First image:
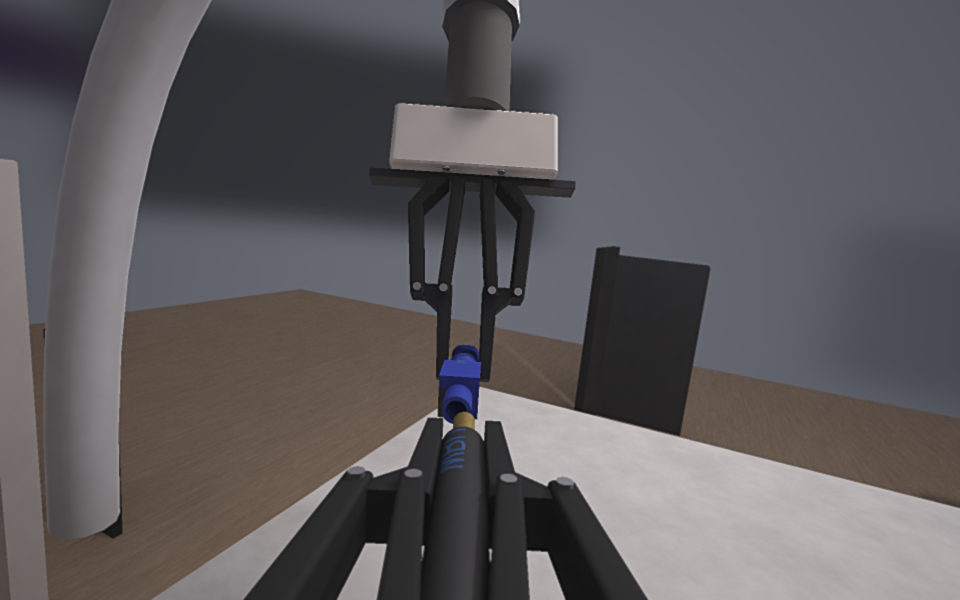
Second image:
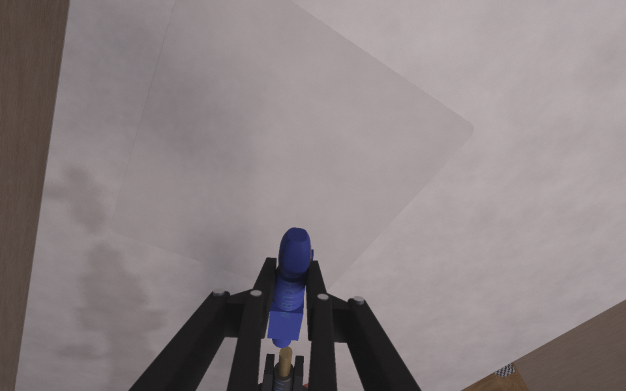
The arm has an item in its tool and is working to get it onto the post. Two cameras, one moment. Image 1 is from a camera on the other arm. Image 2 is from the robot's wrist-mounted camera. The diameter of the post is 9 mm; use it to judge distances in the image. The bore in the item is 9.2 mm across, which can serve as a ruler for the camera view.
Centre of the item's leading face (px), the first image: (456, 410)
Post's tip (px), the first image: (464, 422)
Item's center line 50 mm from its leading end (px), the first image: (462, 375)
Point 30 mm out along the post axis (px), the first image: (465, 398)
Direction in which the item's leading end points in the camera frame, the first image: [-0.02, 0.15, -0.99]
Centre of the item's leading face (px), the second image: (281, 338)
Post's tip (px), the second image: (286, 352)
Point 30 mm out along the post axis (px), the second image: (289, 324)
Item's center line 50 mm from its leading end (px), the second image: (289, 289)
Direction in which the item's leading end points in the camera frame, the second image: [-0.14, 0.83, 0.54]
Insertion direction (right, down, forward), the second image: [-0.11, 0.85, 0.51]
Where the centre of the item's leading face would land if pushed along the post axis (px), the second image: (280, 351)
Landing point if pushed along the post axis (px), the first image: (454, 422)
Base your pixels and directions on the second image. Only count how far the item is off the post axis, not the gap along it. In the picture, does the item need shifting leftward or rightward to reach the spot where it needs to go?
It needs shifting rightward.
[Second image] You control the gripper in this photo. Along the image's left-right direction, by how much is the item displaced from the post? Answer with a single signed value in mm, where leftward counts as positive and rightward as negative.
+4 mm
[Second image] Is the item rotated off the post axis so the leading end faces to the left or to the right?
Left
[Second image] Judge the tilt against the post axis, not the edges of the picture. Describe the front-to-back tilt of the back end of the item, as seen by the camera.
Leaning toward the camera
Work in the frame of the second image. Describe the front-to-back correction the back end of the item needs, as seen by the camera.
Leaning away from the camera
